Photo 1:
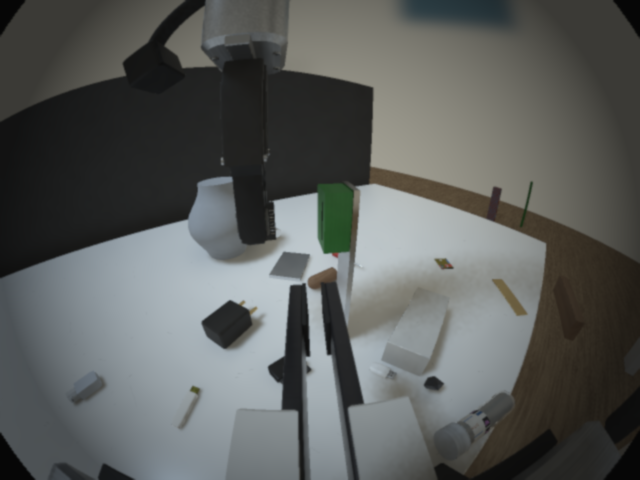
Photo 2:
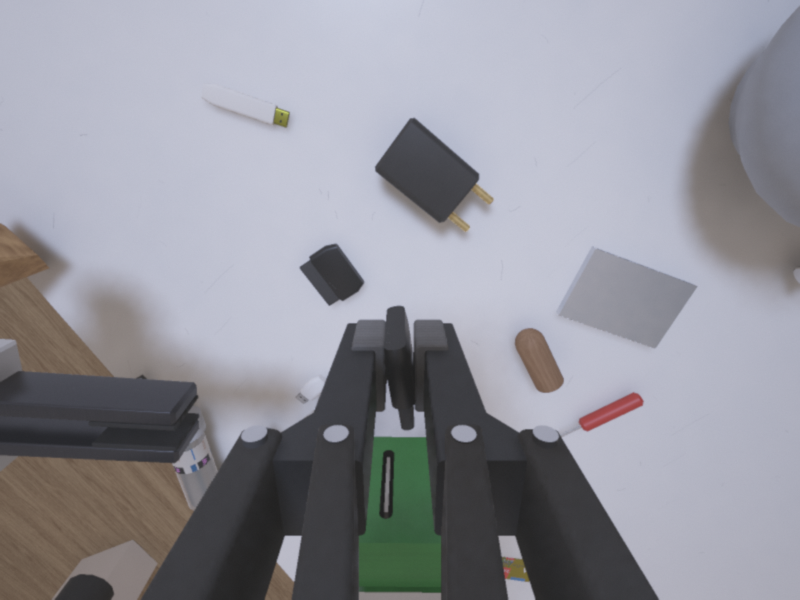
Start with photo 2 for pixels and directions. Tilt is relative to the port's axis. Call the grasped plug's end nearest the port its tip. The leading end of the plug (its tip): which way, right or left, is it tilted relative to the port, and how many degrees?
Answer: Right, 8°

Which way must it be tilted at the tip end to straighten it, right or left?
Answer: left

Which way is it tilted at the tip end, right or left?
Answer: right

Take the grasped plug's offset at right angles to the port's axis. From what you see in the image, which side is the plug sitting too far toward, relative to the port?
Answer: The right

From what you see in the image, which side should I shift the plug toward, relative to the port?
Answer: The left

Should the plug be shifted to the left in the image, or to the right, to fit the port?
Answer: It should be shifted to the left.
